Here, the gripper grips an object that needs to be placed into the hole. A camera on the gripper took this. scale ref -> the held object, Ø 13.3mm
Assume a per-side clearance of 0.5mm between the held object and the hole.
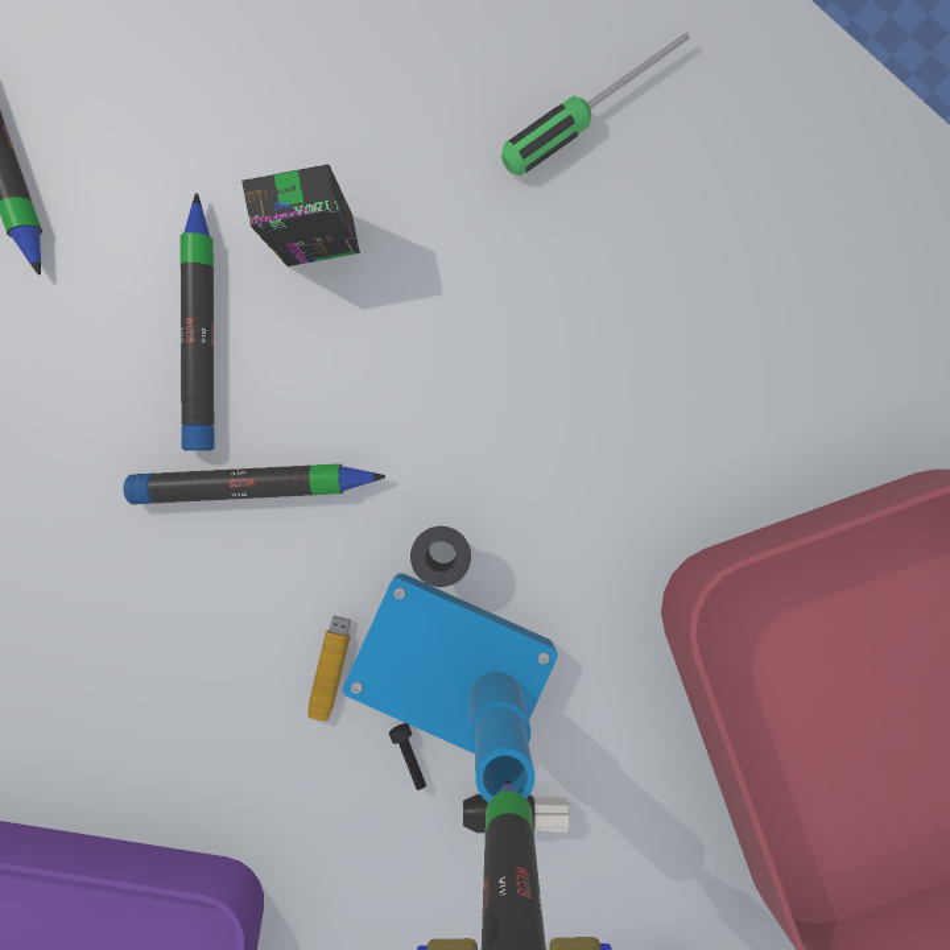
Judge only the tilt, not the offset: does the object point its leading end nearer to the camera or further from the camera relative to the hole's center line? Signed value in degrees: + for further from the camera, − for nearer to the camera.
1
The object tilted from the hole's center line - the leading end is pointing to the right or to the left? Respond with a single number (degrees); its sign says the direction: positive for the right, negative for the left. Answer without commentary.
2
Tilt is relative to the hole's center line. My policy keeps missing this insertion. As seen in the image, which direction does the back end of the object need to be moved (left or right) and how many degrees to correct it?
Right, 2 degrees
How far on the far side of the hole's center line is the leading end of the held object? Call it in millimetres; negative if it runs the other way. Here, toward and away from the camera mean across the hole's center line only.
1.0
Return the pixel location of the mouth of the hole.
[505, 777]
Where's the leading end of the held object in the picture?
[507, 782]
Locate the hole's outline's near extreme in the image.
[502, 755]
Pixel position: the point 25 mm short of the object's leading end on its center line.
[509, 824]
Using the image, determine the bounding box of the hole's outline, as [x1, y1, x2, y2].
[482, 755, 527, 800]
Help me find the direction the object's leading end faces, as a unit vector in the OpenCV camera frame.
[0.03, 0.00, 1.00]
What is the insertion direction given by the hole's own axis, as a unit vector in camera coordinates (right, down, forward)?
[-0.01, -0.01, 1.00]
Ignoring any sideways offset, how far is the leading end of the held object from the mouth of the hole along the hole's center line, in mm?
1.4 mm
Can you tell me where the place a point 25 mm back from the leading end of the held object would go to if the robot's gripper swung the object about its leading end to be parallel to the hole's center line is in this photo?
[512, 826]
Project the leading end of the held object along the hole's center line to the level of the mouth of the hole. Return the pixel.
[507, 780]
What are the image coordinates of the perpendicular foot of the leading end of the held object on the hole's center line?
[505, 779]
